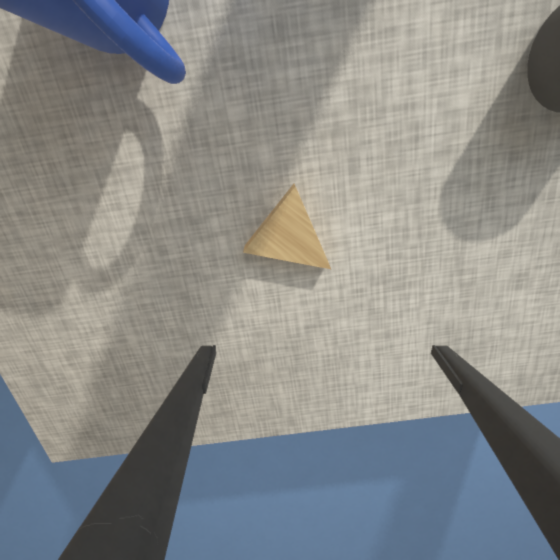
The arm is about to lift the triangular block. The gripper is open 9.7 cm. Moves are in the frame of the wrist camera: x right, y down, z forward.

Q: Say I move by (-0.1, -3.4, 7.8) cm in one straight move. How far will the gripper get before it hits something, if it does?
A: All the way

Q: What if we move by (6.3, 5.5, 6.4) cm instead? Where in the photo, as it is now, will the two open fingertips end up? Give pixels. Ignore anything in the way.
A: (334, 415) and (486, 415)

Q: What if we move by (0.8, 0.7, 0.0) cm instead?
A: (233, 364) and (448, 364)

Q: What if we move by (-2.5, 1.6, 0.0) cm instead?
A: (159, 385) and (375, 384)

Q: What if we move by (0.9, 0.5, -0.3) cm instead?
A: (235, 360) and (454, 360)

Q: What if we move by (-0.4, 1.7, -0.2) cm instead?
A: (207, 388) and (425, 387)

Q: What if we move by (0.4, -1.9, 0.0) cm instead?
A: (224, 307) and (439, 307)

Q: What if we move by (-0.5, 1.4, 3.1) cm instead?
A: (216, 363) and (396, 362)

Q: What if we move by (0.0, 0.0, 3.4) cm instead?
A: (227, 336) and (404, 336)
